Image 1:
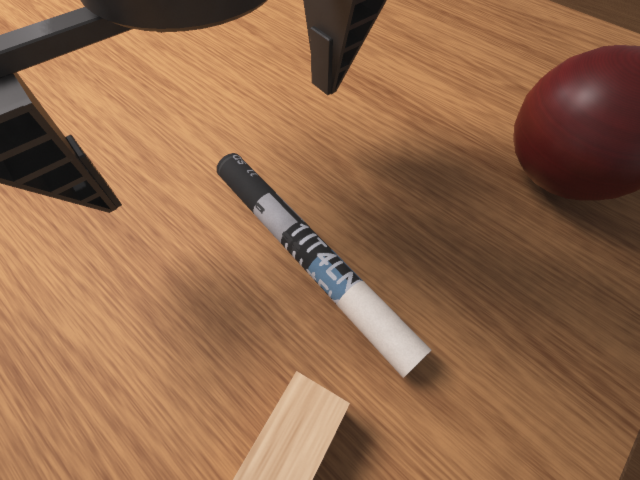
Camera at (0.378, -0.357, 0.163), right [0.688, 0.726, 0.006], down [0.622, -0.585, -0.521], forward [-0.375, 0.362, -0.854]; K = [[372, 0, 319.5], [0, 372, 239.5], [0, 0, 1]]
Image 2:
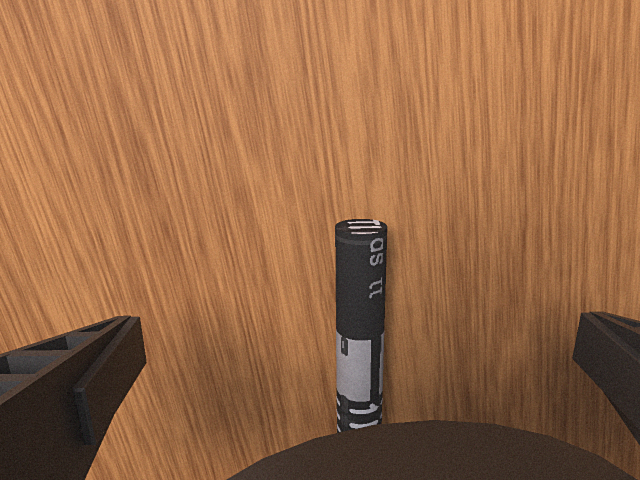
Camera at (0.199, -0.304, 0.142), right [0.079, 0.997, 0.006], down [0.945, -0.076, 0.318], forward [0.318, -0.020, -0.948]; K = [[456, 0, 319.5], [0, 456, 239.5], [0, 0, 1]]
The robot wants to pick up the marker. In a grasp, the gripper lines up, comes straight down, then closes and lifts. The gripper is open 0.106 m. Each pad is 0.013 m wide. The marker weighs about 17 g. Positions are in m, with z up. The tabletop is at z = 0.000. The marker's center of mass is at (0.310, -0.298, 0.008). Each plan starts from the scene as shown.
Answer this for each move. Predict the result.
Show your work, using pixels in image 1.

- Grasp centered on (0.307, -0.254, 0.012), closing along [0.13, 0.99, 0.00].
Open fingertips: (281, 242) and (440, 148)
Their height above the table: 0.012 m
Way in: clear.
The fingers overlap it by 0.004 m from their tips.
They meet a corner or a slope.
That's too steep for friction to hold.
Answer: It slips out of the fingers as they lift.

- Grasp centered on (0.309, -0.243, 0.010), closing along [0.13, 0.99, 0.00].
Open fingertips: (301, 233) and (453, 142)
Their height above the table: 0.010 m
Way in: a finger hits the marker at (289, 220).
Answer: A finger hits the marker on the way in.

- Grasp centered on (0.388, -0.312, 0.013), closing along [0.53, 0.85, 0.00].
Open fingertips: (281, 425) and (549, 366)
Their height above the table: 0.013 m
Way in: a finger hits the mallet at (276, 444).
Answer: A finger hits the mallet on the way in.
